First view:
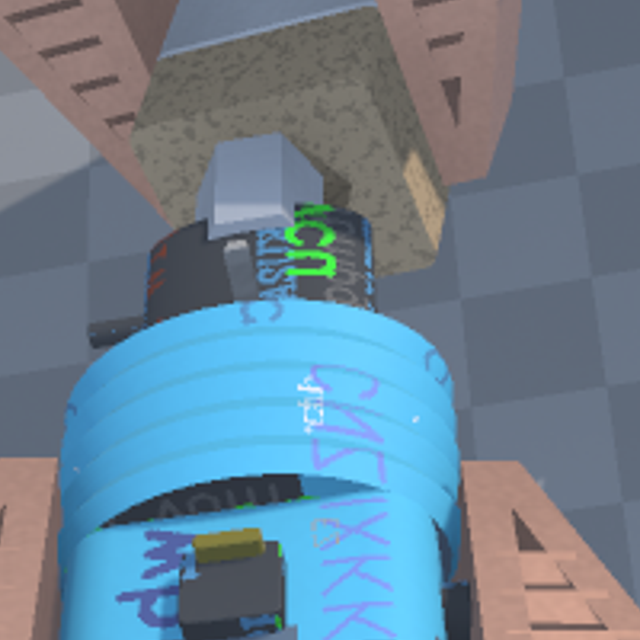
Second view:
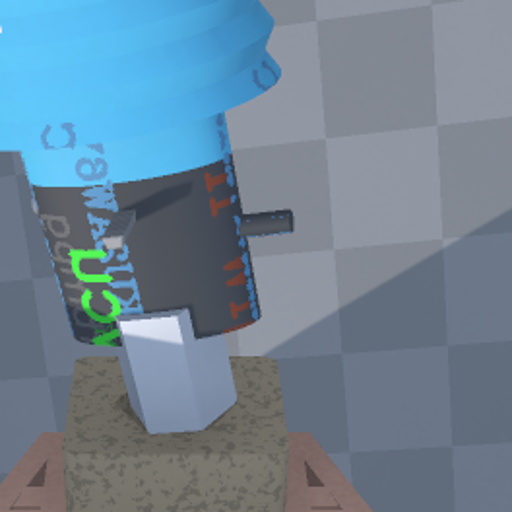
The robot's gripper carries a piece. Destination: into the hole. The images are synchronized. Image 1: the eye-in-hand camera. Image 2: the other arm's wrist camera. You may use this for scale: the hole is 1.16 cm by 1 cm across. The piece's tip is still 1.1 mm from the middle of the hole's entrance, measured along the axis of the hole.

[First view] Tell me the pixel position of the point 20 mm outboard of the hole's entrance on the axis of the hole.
[235, 372]

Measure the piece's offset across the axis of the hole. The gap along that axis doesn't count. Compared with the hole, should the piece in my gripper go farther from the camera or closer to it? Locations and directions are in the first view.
It should go farther from the camera.

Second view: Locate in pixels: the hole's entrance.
[175, 402]

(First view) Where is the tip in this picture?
[259, 183]

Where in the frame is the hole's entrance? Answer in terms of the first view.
[284, 199]

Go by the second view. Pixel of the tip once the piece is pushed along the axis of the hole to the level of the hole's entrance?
[184, 417]

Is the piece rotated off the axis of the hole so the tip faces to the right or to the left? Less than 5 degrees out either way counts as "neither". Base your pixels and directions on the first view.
Left

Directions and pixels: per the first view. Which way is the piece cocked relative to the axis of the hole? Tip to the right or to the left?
Left

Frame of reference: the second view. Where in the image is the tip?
[184, 406]

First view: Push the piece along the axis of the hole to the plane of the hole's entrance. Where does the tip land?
[262, 174]

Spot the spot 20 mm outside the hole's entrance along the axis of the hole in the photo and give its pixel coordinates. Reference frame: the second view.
[175, 193]

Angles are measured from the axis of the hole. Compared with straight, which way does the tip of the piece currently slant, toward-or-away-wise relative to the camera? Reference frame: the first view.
Away from the camera

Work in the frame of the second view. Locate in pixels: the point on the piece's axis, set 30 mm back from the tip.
[107, 76]

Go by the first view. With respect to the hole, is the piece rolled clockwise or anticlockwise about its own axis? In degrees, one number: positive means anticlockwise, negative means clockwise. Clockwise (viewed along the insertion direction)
-11

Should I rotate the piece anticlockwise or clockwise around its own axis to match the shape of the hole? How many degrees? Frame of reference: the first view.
Anticlockwise, 11 degrees

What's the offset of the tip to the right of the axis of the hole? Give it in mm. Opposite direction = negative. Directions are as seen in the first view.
-2

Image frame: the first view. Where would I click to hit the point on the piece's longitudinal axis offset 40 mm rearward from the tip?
[256, 528]
